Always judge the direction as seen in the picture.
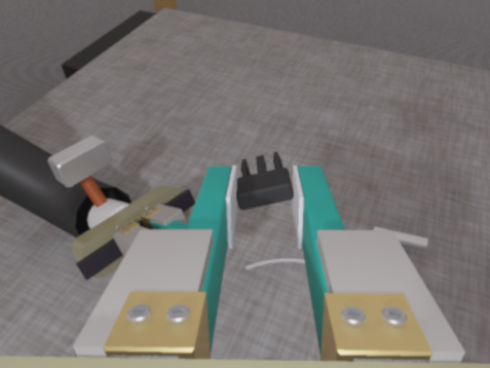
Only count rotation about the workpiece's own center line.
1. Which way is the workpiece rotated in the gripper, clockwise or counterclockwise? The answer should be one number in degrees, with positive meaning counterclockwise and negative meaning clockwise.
12
